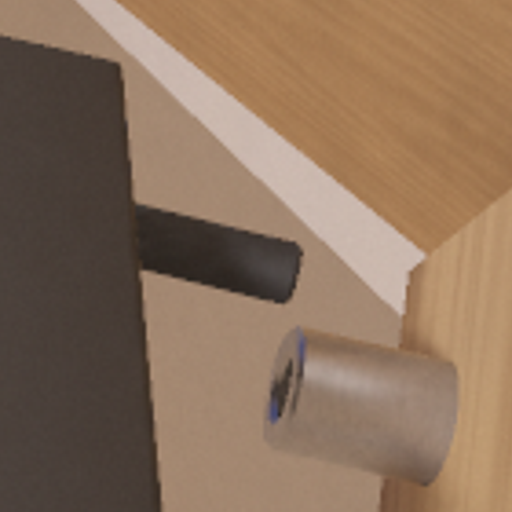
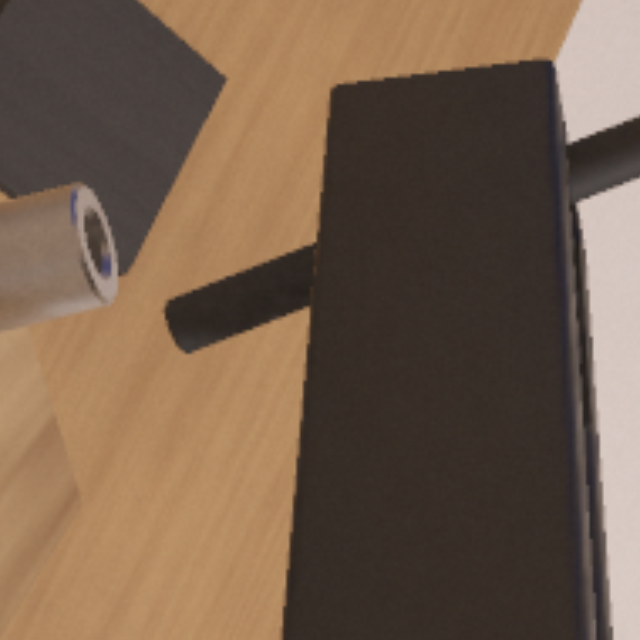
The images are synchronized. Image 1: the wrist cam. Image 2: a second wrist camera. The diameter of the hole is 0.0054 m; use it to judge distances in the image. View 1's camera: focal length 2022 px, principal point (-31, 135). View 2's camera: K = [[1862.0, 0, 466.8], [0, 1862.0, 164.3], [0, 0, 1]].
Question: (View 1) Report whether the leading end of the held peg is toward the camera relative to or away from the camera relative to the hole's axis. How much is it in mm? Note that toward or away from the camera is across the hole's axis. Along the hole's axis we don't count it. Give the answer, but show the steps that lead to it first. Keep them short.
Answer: View 1: tip at (296, 275), hole at (280, 387)
View 2: tip at (173, 328), hole at (97, 243)
Let g be the gap along the axis, d the offset away from view 1's camera, and s the offset downward in view 1
s ≈ -9.2 mm
In view 1 it looks 0.6 mm out along the axis: 0.97 g + 0.22 d + 0.01 s = 0.6
In view 2 it looks 9.0 mm across the axis (down is positive): -0.99 d - 0.13 s = 9.0
Solving: g = 2.5 mm, d = -7.9 mm
Answer: toward, 7.9 mm
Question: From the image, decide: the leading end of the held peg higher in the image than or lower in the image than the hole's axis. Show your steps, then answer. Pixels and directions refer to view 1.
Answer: Tip at (296, 275), hole at (280, 387)
Gap along the axis ≈ 2.5 mm
Pushed straight in, it lands at (326, 282)
Its miss has a component of 112.7 px up in the image
Scale that way ≈ 12.18 px/mm
Offset = 112.7 / 12.18 = 9.3 mm
Answer: higher
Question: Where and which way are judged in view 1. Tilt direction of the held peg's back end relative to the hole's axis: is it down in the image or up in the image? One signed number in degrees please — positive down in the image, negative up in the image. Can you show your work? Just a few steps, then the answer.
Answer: Tip at (296, 275)
10 mm back along its center line: (174, 245)
If it were straight, that would be at (175, 247)
The difference has a component of 2.6 px up in the image
At about 12.43 px/mm, that's 2.6 / 12.43 = 0.2 mm
Its back end leans asin(0.2 / 10) = 1° that way, so its tip points down in the image
Answer: -1
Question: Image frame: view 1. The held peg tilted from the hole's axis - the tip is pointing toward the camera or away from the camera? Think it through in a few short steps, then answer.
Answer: Tip at (296, 275)
10 mm back along its center line: (174, 245)
If it were straight, that would be at (175, 247)
The difference has a component of 2.7 px away from the camera
At about 2.05 px/mm, that's 2.7 / 2.05 = 1.3 mm
Its back end leans asin(1.3 / 10) = 7° that way, so its tip points toward the camera
Answer: toward
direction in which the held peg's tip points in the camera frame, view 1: [0.97, 0.24, -0.08]
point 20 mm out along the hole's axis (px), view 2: (325, 185)
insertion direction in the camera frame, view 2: [-0.97, 0.24, 0.07]
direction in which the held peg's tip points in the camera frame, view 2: [-0.93, 0.36, 0.03]
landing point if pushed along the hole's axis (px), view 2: (146, 335)
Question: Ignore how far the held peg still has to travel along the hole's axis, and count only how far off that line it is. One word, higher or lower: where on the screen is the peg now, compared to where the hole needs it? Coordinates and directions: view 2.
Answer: lower
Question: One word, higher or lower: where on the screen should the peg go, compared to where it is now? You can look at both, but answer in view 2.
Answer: higher
